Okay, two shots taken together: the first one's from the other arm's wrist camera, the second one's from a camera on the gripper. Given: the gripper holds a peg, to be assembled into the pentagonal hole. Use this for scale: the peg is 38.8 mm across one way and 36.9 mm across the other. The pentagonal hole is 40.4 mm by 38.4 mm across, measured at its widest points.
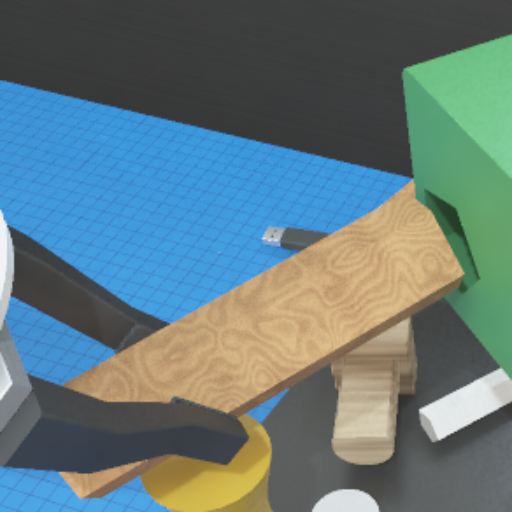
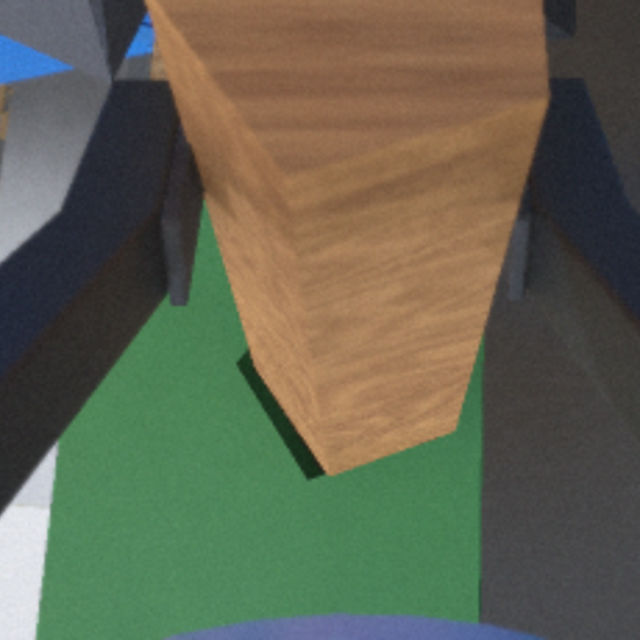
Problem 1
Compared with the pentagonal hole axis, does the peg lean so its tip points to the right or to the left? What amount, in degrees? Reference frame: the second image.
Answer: 0°
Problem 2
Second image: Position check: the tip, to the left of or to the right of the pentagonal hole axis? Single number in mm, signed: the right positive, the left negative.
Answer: 3
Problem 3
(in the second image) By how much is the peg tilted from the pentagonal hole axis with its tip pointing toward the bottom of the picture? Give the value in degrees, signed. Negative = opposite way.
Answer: 11
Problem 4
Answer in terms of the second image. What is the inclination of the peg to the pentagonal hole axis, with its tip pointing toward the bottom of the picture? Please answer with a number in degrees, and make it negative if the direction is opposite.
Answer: 11
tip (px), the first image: (436, 241)
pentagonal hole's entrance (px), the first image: (450, 243)
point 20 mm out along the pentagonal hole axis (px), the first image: (400, 263)
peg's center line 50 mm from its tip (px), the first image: (315, 311)
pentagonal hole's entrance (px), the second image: (348, 366)
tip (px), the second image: (364, 365)
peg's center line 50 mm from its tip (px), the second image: (364, 286)
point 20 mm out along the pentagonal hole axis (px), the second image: (346, 360)
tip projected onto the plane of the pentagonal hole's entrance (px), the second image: (365, 366)
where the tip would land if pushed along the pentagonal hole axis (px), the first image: (445, 238)
